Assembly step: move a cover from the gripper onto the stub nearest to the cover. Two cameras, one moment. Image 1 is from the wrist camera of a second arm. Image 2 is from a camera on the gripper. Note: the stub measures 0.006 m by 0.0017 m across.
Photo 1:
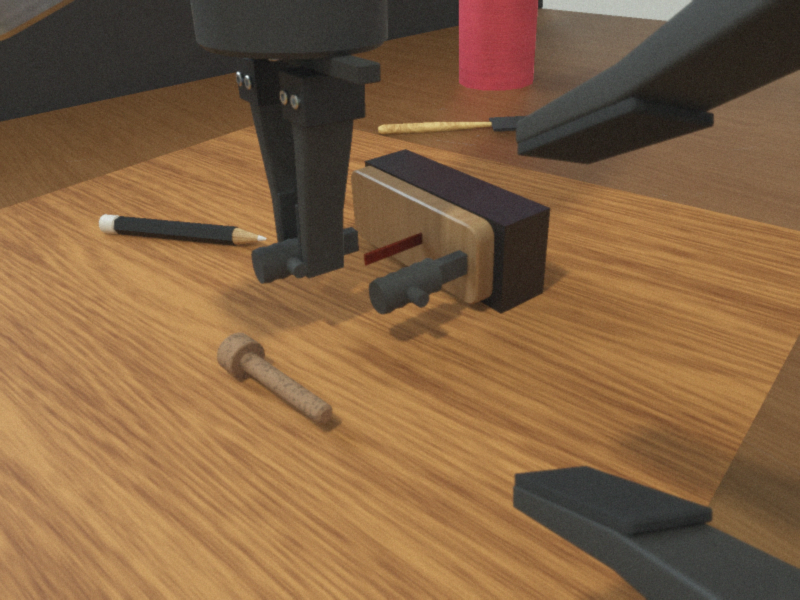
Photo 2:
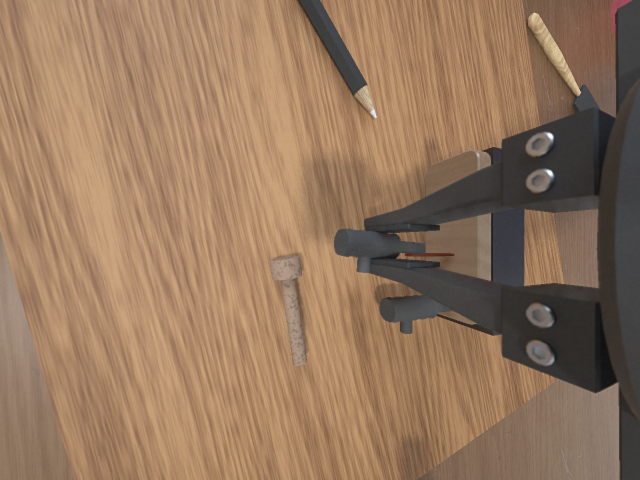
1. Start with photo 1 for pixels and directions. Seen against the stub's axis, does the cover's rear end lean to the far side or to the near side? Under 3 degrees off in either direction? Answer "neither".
neither

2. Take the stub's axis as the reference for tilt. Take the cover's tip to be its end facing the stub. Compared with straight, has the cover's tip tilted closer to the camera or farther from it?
Closer to the camera.

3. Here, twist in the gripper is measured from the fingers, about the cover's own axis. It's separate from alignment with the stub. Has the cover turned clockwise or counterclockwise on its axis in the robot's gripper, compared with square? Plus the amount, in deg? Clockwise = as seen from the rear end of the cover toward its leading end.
0 degrees

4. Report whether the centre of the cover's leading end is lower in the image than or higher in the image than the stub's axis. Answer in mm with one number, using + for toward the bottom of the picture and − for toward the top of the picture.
-10.3

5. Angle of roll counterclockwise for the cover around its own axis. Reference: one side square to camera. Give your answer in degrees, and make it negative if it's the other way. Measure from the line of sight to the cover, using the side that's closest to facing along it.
-29

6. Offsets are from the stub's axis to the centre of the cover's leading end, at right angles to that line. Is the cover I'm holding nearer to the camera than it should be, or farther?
It's nearer than it should be.
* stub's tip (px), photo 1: (365, 259)
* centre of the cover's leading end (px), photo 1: (355, 238)
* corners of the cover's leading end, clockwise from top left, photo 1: (351, 226), (358, 230), (359, 251), (353, 246)
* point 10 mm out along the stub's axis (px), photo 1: (346, 267)
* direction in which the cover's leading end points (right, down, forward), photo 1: [0.84, -0.30, 0.45]
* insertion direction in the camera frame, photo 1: [0.80, -0.35, 0.48]
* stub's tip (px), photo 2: (408, 254)
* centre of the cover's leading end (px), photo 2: (418, 248)
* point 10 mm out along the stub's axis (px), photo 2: (393, 254)
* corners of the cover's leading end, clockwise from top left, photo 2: (411, 243), (425, 243), (425, 254), (411, 253)
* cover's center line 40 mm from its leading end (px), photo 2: (352, 243)
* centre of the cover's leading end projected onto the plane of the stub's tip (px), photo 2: (420, 248)
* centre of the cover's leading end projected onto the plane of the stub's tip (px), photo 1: (358, 237)
